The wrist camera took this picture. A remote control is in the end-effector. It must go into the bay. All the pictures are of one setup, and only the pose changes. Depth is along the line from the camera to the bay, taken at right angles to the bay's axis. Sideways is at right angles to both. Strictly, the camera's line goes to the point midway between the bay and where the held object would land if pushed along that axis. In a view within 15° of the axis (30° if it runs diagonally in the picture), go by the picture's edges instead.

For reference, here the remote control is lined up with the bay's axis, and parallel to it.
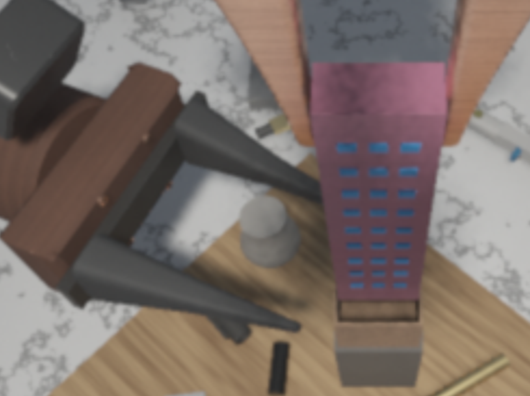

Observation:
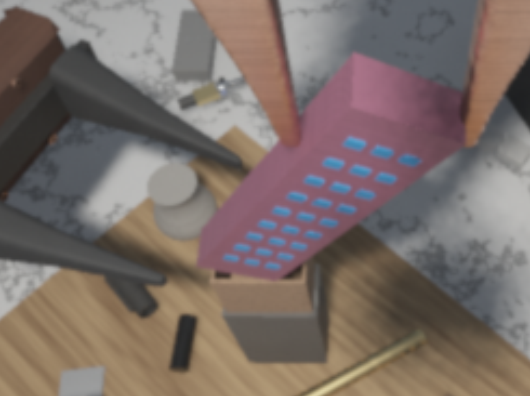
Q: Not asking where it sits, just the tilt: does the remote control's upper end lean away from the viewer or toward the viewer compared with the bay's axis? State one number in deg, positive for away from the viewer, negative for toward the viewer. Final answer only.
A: -17.3

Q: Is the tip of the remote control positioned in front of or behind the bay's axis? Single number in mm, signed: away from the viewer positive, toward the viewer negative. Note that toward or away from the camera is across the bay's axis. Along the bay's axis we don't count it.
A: -0.8

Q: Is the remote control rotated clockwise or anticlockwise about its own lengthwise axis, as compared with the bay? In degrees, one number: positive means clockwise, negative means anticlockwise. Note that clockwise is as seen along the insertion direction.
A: -0.5
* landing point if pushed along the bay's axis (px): (243, 266)
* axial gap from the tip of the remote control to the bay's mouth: 10.3 mm

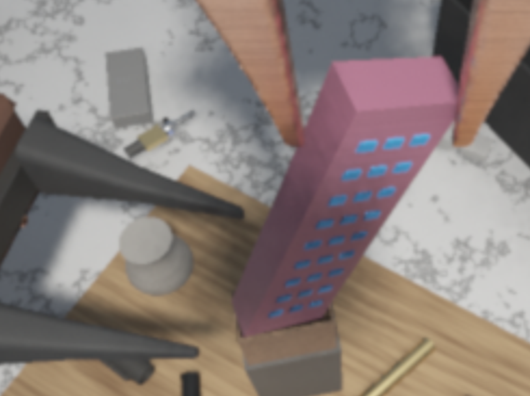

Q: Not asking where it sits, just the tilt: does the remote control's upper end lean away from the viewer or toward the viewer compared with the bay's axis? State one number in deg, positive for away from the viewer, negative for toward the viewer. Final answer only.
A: 1.8

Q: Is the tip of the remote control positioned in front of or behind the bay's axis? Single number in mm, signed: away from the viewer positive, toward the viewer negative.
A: -2.9

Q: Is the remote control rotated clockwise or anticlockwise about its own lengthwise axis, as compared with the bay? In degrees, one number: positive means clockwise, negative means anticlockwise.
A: -11.2
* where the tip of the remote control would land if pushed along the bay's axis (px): (278, 314)
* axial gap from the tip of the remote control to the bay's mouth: 5.9 mm

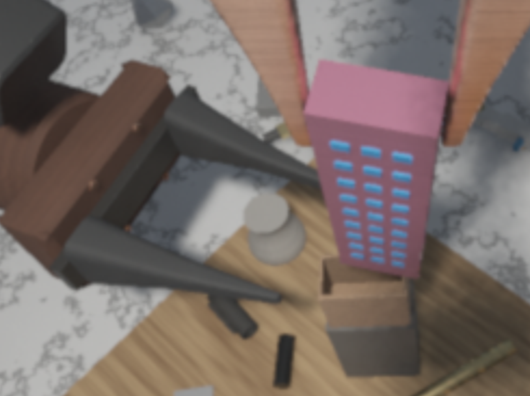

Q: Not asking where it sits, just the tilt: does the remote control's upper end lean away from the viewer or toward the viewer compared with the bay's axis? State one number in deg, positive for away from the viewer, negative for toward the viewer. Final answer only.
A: -11.0

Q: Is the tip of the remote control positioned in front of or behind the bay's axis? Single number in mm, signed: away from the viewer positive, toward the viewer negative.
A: -2.4

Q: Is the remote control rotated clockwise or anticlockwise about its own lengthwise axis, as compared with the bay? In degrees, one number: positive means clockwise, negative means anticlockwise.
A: 12.6
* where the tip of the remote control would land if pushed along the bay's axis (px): (386, 274)
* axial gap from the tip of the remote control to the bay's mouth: 19.5 mm

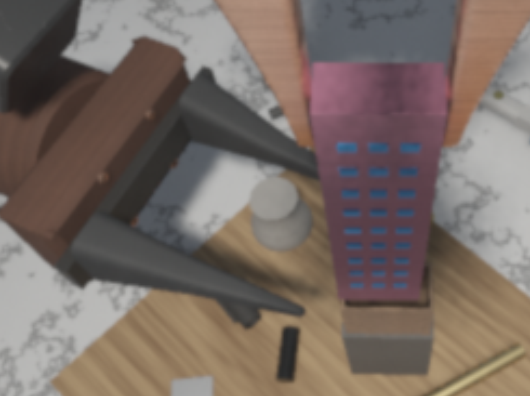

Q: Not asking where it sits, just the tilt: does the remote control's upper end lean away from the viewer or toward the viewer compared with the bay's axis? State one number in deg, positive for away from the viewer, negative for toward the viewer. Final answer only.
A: 0.9

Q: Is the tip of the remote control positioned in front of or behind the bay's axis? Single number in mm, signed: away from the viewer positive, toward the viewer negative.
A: -1.3

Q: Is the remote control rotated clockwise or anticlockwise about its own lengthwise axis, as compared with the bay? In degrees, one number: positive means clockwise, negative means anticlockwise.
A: -1.6
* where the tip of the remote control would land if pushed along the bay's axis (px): (379, 289)

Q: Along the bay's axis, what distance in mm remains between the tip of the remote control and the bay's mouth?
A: Hard to tell at this size: probably 0 to 29 mm. A closer look would settle it.

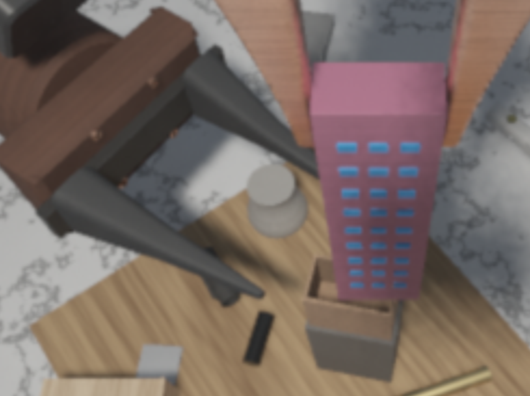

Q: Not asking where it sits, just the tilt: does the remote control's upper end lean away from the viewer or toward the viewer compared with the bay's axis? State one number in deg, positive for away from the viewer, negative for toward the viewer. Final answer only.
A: 0.0

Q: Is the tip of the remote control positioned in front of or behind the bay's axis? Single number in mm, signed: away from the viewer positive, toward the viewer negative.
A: -3.9

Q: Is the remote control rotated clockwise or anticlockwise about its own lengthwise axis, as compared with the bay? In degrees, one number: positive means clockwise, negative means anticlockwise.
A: -11.1
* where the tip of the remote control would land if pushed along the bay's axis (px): (378, 291)
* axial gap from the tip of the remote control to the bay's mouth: 10.6 mm

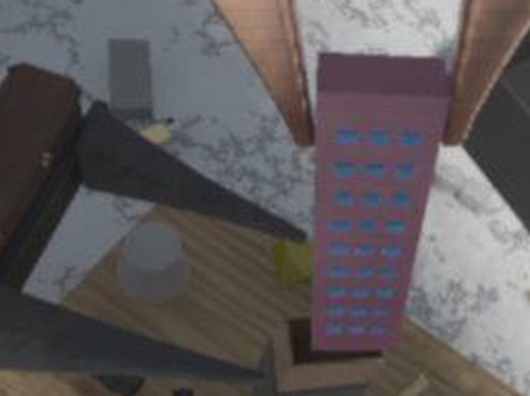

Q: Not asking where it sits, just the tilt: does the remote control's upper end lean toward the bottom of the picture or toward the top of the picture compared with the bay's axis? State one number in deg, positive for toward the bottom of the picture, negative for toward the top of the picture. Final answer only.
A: -10.1

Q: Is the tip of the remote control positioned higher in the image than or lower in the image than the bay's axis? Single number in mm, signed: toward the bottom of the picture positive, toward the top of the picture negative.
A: -0.9

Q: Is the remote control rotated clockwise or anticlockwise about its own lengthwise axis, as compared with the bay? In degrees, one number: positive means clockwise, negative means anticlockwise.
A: 10.0
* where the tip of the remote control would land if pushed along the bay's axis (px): (350, 336)
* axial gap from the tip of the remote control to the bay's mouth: 5.2 mm

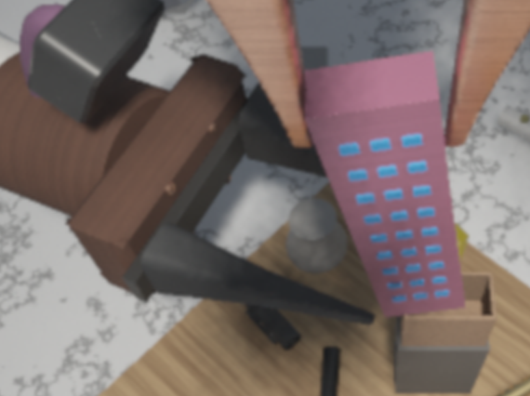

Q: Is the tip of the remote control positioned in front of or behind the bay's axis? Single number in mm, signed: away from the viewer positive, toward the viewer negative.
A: -8.4

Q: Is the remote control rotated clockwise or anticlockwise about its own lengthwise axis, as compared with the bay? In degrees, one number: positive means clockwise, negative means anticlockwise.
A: -3.2
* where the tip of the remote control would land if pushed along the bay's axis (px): (421, 308)
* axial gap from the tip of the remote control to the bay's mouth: 14.2 mm
